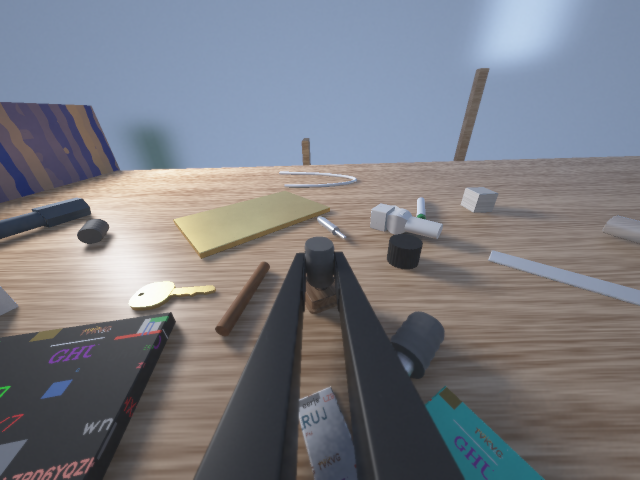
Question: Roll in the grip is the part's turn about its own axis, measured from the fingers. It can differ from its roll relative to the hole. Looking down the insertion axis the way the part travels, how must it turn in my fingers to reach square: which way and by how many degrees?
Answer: Clockwise, 24 degrees
